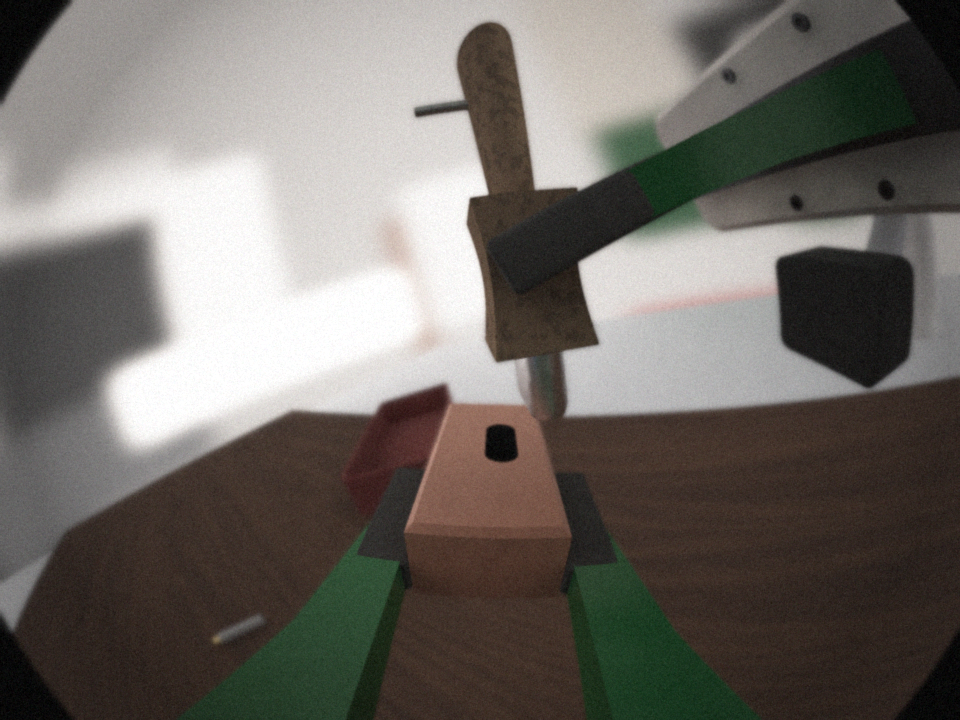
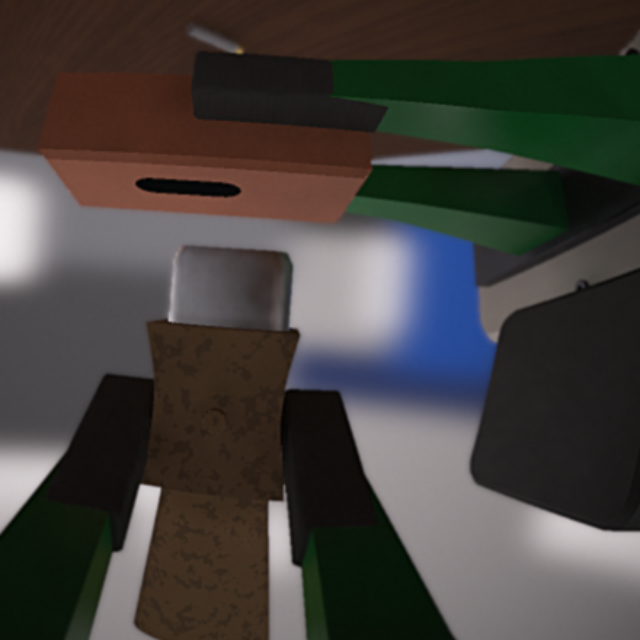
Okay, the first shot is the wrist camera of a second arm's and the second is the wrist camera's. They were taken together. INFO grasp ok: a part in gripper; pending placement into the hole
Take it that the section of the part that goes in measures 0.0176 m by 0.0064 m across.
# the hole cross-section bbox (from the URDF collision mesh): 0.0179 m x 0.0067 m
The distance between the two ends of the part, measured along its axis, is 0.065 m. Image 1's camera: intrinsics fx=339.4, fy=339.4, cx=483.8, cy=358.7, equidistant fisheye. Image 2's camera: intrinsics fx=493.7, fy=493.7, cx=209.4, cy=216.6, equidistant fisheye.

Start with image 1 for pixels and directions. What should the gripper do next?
Tilt the part's tail end 10° right, pivoting on its tip. Turn it 6° clockwise, as seen from its tail end. Shift the part 7.5 mm left and 7.8 mm away from the camera. Then guide it straight in.

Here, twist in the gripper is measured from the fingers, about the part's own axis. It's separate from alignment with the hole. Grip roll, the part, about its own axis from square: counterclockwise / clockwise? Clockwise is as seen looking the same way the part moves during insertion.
counterclockwise
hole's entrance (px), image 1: (501, 441)
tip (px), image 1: (541, 403)
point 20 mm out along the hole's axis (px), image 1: (504, 348)
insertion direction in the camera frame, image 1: [-0.02, 0.97, 0.23]
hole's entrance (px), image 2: (187, 187)
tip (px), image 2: (234, 249)
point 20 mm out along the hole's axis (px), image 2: (175, 306)
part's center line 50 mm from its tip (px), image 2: (207, 563)
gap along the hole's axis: 12.0 mm
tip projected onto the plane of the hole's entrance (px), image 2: (239, 174)
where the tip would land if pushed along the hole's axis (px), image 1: (536, 461)
